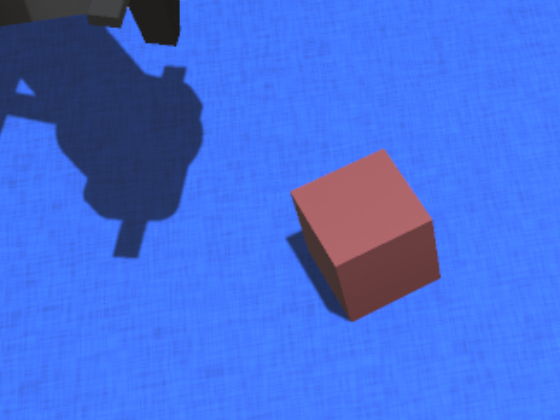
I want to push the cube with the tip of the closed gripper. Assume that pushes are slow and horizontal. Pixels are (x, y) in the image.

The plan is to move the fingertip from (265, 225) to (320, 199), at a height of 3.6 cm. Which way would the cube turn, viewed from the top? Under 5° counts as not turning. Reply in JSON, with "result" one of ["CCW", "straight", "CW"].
{"result": "CW"}
